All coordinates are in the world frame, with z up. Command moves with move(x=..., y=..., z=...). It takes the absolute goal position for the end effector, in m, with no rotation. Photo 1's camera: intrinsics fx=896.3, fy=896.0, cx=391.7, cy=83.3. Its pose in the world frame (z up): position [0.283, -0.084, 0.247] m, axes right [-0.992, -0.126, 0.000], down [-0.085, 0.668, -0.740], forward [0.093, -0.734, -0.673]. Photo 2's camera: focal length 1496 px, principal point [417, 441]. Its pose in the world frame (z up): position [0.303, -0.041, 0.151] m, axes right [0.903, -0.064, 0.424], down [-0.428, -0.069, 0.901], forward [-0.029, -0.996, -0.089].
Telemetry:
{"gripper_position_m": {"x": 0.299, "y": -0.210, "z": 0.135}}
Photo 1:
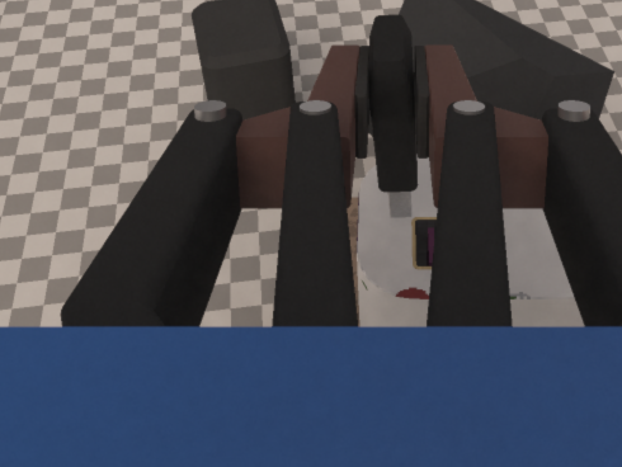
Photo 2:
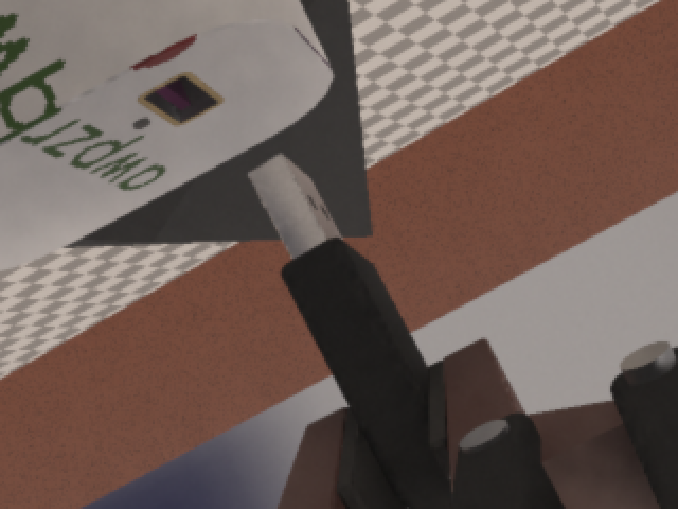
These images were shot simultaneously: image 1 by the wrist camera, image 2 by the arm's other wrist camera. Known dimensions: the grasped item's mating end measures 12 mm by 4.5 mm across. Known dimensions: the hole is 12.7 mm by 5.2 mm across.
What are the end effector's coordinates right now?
{"x": 0.299, "y": -0.210, "z": 0.135}
